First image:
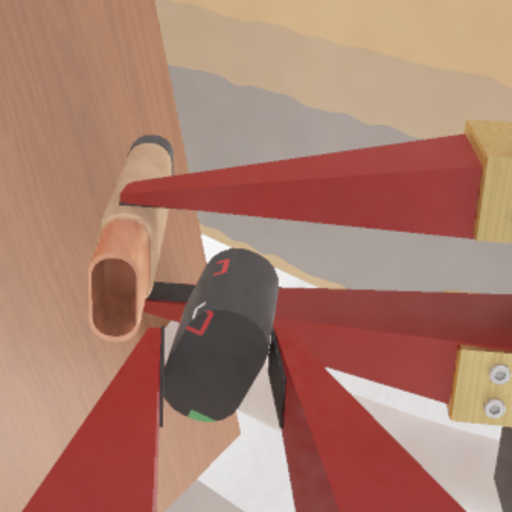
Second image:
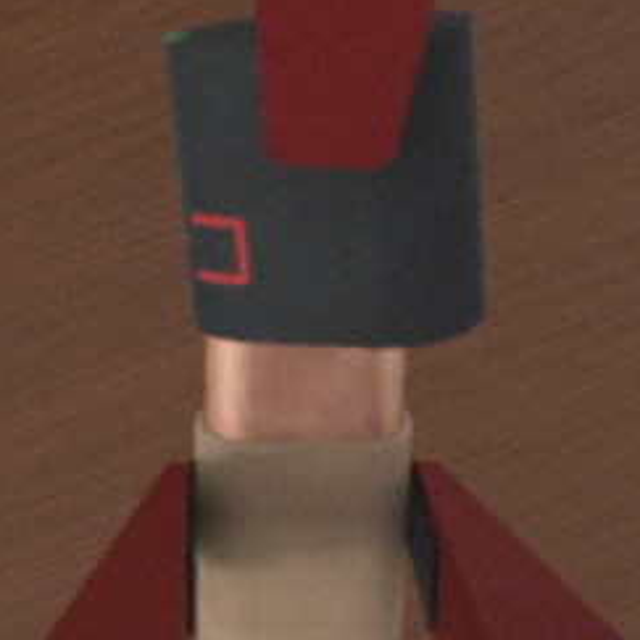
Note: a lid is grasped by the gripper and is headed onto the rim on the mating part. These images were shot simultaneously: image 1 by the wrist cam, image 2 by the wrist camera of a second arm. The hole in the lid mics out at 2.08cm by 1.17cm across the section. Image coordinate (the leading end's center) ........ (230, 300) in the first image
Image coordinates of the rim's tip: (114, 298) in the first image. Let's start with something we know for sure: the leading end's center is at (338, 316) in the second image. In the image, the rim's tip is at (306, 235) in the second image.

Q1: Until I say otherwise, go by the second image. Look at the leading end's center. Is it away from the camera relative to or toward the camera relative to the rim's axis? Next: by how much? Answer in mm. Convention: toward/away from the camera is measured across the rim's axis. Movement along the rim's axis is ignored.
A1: toward, 23 mm

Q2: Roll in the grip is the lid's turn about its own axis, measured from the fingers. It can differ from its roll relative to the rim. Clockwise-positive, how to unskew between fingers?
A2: -22°

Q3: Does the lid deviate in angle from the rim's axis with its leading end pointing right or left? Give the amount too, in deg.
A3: right, 6°

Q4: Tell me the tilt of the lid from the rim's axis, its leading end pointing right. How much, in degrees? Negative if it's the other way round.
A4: 6

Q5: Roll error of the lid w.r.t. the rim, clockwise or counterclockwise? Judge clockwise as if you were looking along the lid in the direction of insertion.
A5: clockwise

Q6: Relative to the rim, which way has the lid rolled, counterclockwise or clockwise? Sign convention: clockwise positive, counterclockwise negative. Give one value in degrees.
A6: 23

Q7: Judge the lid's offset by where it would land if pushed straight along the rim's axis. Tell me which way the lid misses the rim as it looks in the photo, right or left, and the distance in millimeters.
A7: Right, 3 millimeters

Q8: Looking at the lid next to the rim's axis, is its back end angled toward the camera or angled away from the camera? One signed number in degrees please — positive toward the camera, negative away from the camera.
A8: -6

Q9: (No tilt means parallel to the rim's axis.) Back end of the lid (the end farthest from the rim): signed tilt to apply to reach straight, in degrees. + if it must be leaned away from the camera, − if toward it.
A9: -6°
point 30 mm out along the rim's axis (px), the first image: (91, 373)
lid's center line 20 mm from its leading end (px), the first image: (215, 357)
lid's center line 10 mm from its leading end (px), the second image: (328, 195)
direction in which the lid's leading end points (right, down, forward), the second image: [0.09, 0.95, 0.29]
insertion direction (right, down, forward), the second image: [0.00, 0.92, 0.40]
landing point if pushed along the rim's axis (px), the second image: (338, 339)
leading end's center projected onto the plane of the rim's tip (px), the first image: (230, 296)

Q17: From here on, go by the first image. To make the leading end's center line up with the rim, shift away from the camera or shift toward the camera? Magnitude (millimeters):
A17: away, 4 mm

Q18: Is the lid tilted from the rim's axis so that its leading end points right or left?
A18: right

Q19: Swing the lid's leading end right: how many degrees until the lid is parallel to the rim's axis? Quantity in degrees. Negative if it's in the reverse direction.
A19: -6

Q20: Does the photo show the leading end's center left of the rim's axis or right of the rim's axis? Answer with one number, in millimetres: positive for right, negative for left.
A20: 22
